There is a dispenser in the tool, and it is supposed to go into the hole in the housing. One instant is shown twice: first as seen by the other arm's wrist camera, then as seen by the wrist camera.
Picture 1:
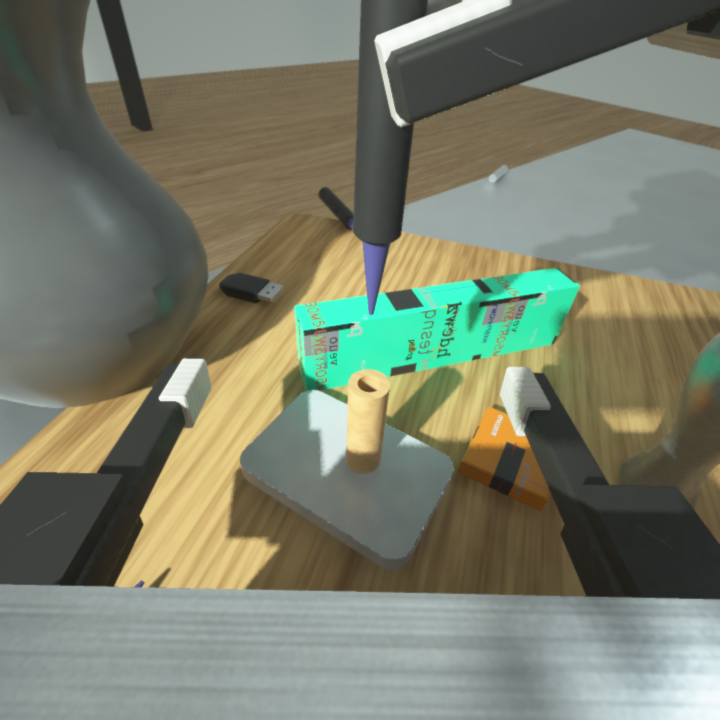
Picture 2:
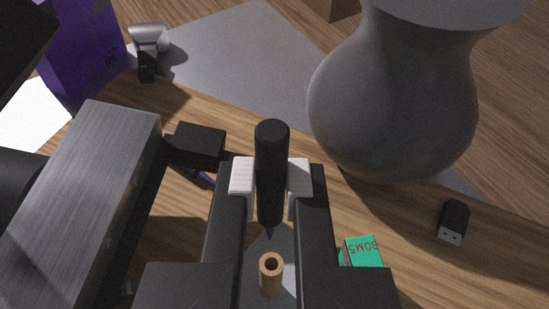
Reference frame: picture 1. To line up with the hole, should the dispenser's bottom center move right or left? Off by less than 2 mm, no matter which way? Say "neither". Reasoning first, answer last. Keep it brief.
Bottom at x=371, y=313, hole at x=369, y=383
Gap along the axis ≈ 27.5 mm
Pushed straight in, it lands at x=365, y=387
Its miss has a component of 3.3 px left
Scale that way ≈ 3.28 px/mm
Offset = 3.3 / 3.28 = 1.0 mm
Answer: neither
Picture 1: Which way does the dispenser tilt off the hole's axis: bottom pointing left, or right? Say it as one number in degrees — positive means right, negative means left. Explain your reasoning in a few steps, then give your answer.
Bottom at x=371, y=313
50 mm back along its center line: x=387, y=92
If it were straight, that would be at x=387, y=92
The difference has a component of 0.0 px left
At about 5.45 px/mm, that's 0.0 / 5.45 = 0.0 mm
Its rear end leans asin(0.0 / 50) = 0° that way
Answer: 0
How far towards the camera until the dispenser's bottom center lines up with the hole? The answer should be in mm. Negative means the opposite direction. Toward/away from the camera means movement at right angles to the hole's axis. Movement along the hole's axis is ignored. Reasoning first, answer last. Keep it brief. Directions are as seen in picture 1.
Picture 1: bottom at x=371, y=313, hole at x=369, y=383
Picture 2: bottom at x=269, y=238, hole at x=271, y=263
Let g be the gap along the axis, d the offset away from picture 1's camera, and s the offset to the right in picture 1
s ≈ -1.0 mm
In picture 1 it looks 18.3 mm out along the axis: 0.7 g + 0.71 d = 18.3
In picture 2 it looks -1.3 mm across the axis (right is positive): 0.99 d - 0.17 s = -1.3
Solving: g = 27.6 mm, d = -1.5 mm
Answer: -1.5
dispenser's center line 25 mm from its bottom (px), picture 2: x=270, y=213
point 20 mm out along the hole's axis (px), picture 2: x=272, y=248
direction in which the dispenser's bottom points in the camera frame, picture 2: [-0.02, 0.59, 0.81]
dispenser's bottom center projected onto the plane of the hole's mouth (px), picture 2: x=269, y=261
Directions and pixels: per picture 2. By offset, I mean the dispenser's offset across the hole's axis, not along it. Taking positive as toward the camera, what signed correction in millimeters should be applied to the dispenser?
+1.3 mm
